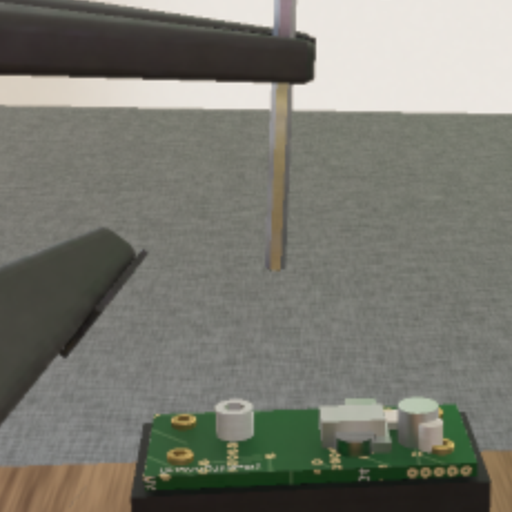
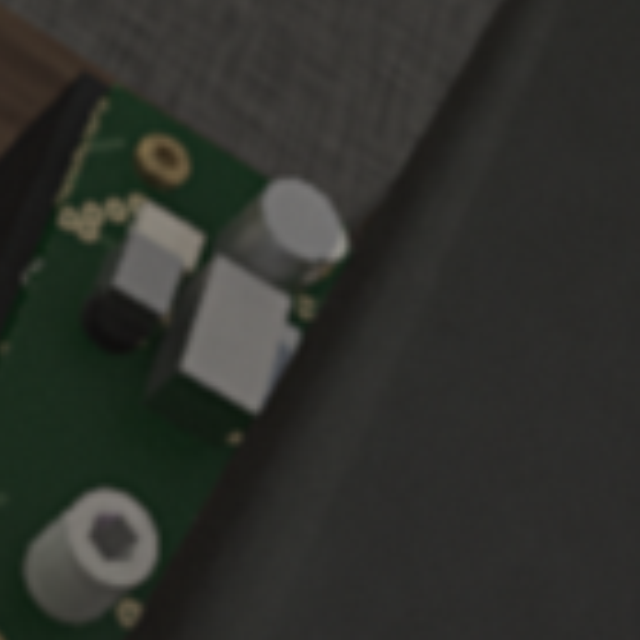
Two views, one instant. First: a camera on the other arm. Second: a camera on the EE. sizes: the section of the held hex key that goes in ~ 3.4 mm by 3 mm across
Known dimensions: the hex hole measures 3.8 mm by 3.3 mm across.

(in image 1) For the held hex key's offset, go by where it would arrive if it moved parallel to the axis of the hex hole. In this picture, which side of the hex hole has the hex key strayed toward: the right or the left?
It has strayed toward the right.

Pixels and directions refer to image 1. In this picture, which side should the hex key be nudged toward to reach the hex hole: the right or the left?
It should be nudged toward the left.

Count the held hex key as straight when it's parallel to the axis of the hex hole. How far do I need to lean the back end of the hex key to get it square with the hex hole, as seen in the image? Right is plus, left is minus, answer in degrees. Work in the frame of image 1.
-4°
